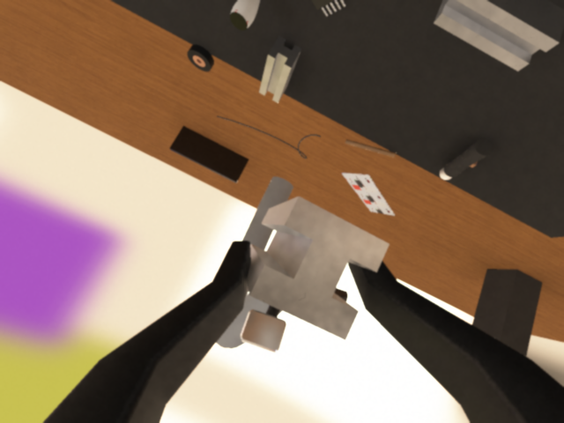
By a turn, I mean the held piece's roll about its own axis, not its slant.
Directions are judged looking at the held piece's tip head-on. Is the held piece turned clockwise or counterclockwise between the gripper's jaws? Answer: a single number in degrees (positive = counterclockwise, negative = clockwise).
27
